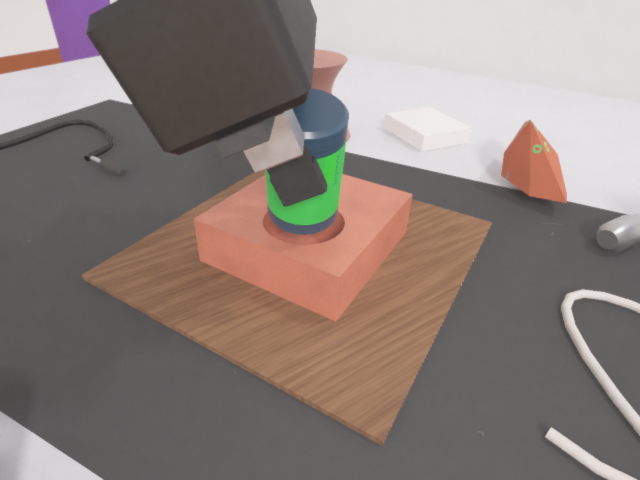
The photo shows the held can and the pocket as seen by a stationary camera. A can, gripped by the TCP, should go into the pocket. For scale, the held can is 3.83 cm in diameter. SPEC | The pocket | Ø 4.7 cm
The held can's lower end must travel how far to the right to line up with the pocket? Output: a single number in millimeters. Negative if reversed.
1
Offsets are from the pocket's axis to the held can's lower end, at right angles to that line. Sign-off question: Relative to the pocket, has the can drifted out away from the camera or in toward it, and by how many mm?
In toward the camera, 5 mm
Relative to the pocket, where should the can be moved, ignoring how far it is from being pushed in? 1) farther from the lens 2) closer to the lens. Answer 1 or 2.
1
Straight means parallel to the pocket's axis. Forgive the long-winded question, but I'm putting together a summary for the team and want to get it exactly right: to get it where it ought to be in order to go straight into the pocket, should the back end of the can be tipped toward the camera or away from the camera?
Away
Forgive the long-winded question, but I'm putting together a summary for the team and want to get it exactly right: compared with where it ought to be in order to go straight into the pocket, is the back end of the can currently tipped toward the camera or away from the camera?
Toward
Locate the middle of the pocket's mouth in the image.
(303, 220)
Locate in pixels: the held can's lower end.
(302, 210)
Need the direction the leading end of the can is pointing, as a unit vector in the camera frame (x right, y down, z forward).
[-0.04, 0.65, 0.76]
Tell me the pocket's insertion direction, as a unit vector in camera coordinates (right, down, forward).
[-0.03, 0.83, 0.56]
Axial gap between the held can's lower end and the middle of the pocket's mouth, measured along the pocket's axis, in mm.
10 mm
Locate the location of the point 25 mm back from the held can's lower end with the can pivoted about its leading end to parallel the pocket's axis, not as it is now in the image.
(303, 169)
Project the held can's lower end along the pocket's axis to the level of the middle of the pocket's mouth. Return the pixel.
(302, 225)
